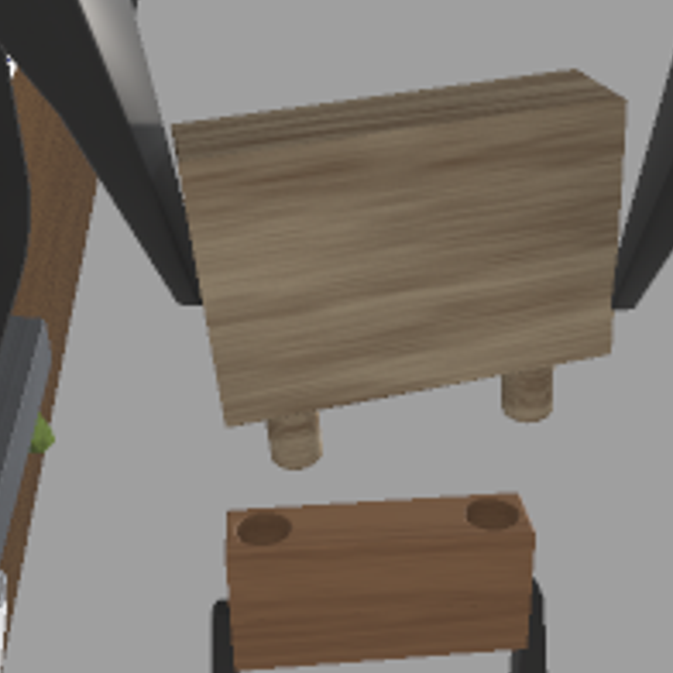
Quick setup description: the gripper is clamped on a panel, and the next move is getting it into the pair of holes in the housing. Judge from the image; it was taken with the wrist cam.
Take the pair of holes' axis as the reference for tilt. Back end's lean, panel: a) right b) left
b
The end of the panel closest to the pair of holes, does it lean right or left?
It leans right.
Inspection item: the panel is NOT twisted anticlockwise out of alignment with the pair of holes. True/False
False
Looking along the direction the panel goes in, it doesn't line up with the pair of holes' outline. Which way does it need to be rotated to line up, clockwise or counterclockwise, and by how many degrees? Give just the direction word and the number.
clockwise 7
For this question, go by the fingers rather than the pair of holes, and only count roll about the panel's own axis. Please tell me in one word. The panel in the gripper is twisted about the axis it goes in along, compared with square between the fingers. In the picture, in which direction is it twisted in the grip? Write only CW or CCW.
CCW
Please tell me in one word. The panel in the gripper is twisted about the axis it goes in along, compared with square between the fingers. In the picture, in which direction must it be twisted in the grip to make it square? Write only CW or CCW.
CW
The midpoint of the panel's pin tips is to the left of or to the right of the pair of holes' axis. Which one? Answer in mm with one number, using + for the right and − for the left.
6.3
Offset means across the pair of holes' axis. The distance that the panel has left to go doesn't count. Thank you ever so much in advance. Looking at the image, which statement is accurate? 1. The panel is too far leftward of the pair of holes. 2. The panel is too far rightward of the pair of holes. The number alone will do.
2
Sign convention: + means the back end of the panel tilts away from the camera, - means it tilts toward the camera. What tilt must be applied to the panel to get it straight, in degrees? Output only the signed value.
+5
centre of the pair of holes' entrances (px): (378, 520)
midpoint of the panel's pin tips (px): (414, 433)
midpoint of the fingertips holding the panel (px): (405, 296)
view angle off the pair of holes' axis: 54°
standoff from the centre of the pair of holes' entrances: 17.6 mm
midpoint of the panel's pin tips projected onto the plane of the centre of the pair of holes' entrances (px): (413, 516)
